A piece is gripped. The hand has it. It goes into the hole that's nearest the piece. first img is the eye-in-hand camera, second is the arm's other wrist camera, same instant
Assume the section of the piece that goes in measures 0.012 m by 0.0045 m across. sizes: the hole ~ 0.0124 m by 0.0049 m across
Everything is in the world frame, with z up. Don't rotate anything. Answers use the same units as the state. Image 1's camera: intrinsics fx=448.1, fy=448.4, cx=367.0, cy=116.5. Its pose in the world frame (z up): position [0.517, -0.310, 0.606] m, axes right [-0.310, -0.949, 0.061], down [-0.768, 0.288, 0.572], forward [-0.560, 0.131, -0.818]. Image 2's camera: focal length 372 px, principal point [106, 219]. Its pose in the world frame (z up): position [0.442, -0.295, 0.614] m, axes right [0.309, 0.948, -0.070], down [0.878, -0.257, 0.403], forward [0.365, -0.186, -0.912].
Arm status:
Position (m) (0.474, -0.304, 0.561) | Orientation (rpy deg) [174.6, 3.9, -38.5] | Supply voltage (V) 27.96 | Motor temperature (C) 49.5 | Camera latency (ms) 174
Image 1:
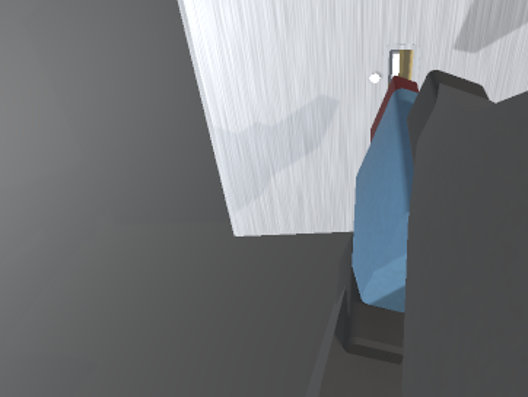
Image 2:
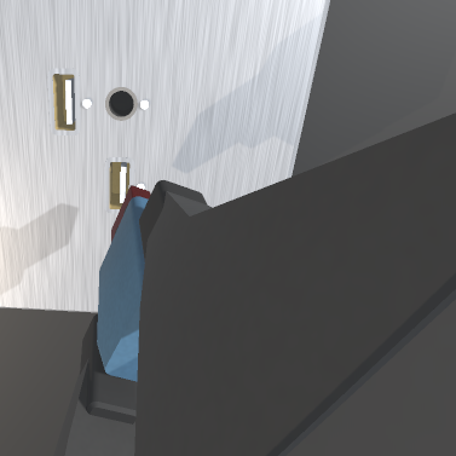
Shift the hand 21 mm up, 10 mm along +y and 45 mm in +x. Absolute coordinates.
(0.519, -0.294, 0.582)
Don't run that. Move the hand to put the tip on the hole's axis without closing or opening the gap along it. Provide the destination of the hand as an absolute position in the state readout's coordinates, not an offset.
(0.472, -0.306, 0.561)
